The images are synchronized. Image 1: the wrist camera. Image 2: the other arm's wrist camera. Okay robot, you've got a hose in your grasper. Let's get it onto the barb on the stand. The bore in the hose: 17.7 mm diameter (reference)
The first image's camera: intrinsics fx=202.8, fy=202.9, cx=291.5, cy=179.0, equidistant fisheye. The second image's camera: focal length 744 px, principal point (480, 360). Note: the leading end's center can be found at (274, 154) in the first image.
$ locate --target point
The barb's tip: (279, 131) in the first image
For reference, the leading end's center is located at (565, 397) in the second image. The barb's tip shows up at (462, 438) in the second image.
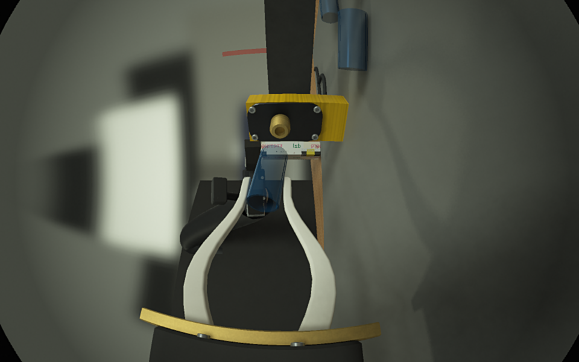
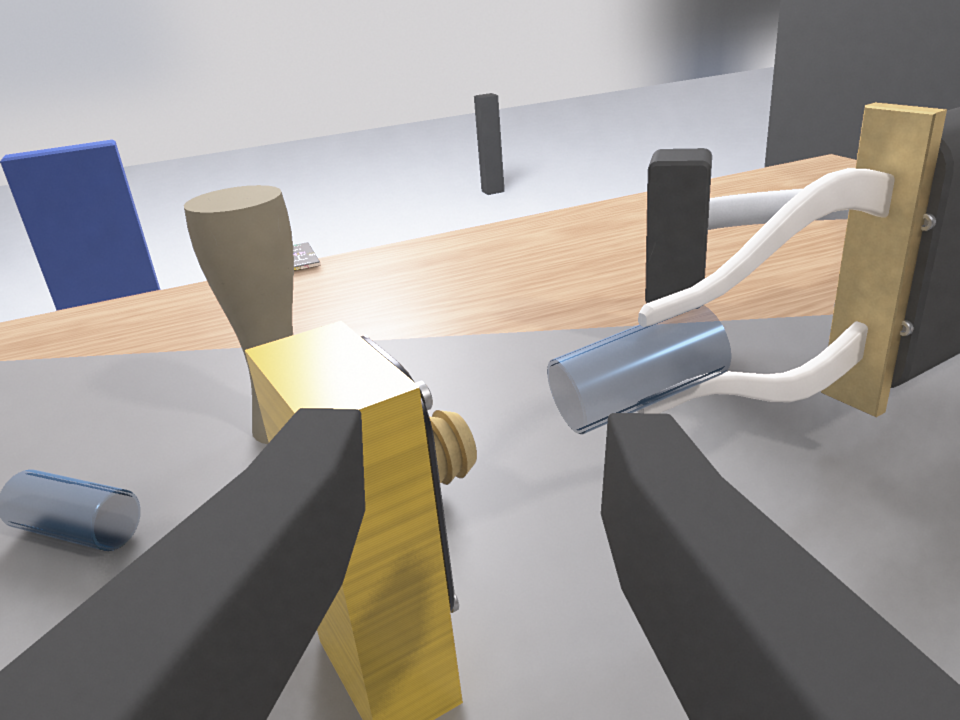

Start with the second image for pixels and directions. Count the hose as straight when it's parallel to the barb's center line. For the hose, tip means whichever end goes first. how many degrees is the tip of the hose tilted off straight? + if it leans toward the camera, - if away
-12°

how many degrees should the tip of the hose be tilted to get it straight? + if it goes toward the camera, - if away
+12°

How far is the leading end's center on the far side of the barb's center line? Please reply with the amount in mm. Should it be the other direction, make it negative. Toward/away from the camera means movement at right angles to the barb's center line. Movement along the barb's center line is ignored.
-5.5

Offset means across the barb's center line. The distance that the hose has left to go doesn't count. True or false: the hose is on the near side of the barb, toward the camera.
True
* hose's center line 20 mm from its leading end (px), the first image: (269, 175)
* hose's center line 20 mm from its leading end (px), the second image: (634, 368)
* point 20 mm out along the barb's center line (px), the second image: (530, 410)
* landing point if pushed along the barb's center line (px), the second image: (470, 436)
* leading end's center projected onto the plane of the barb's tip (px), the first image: (276, 136)
